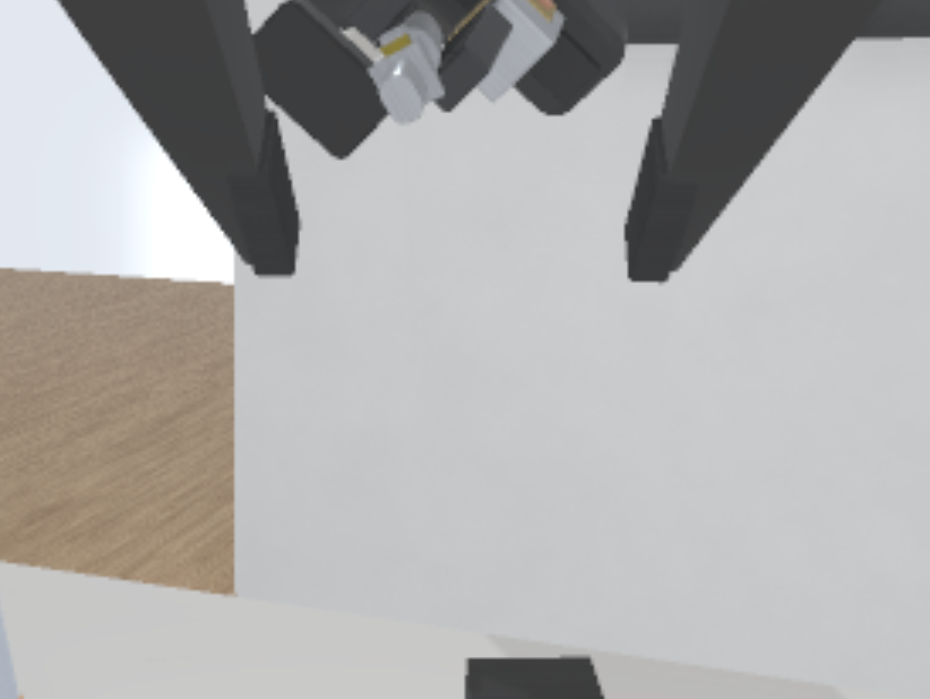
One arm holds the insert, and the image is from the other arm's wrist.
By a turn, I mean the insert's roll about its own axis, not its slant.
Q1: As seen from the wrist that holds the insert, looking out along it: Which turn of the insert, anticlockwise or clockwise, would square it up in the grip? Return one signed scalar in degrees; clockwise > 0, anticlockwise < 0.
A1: 18

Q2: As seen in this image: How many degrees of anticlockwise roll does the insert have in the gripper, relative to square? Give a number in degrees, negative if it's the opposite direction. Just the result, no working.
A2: -18
